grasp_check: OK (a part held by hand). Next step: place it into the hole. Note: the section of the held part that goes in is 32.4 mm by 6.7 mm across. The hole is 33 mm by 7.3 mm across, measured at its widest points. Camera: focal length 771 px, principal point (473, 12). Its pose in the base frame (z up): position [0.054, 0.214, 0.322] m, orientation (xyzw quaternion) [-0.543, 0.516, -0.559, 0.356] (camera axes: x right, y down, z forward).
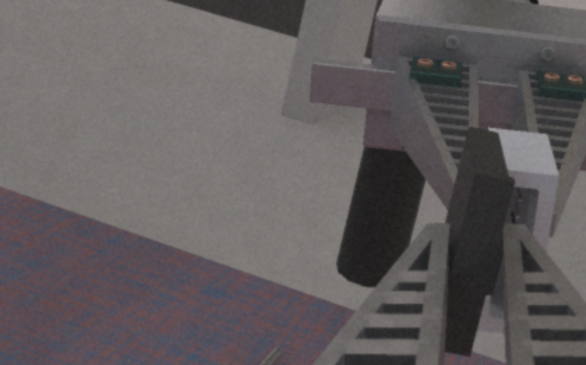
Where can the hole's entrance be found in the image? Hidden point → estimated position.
(513, 254)
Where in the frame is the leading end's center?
(466, 200)
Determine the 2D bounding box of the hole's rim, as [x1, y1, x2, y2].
[487, 185, 539, 320]
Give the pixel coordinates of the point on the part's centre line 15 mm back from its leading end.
(469, 231)
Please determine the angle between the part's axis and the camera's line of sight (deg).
23
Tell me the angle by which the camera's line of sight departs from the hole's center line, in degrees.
31
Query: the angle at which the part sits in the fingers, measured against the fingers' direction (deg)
7
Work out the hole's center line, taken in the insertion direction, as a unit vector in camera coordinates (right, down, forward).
[-0.02, -0.23, 0.97]
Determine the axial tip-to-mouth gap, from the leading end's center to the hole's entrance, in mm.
4.7
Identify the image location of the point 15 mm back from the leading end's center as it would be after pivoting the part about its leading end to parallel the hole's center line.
(466, 236)
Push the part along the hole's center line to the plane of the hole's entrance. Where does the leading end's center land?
(466, 190)
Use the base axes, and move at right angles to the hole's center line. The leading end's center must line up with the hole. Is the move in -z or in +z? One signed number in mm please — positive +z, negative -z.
-12.8
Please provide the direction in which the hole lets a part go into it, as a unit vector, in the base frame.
[0.99, -0.12, 0.10]
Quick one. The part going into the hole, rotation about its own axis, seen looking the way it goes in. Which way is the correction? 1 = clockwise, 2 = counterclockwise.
2
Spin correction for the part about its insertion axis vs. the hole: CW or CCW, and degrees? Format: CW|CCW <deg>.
CCW 6
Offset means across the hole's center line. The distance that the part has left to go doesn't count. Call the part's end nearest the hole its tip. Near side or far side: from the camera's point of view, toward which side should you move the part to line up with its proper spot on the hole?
Far side
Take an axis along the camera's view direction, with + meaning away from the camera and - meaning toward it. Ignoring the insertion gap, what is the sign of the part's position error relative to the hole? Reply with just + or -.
-
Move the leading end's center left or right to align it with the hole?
right
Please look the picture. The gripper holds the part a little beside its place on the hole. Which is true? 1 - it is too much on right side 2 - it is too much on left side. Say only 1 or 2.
2
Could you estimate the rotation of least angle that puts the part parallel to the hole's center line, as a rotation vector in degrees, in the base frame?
[0, -4, -1]
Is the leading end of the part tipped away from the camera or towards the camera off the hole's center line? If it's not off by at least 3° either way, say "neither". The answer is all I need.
away
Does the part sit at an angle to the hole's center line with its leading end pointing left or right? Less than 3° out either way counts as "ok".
ok
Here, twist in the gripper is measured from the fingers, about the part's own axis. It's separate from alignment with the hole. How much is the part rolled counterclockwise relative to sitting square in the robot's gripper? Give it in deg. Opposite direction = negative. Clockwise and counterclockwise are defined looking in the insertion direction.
-13
